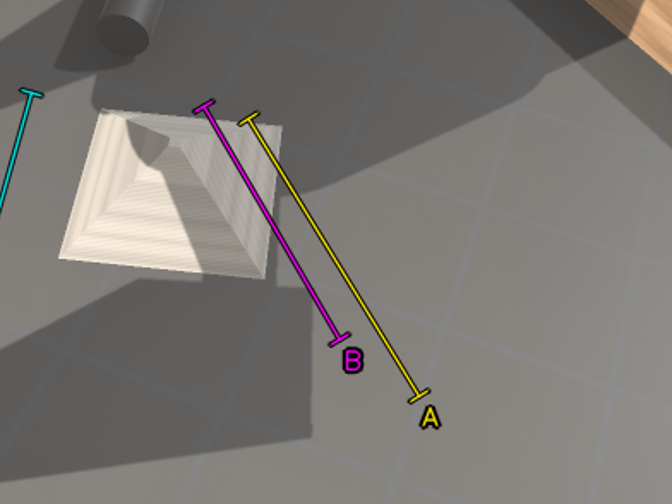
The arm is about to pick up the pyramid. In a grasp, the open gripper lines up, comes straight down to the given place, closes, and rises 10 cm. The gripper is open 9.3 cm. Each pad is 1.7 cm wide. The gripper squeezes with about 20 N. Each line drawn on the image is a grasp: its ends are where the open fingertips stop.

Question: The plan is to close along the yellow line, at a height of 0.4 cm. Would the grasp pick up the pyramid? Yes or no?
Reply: No
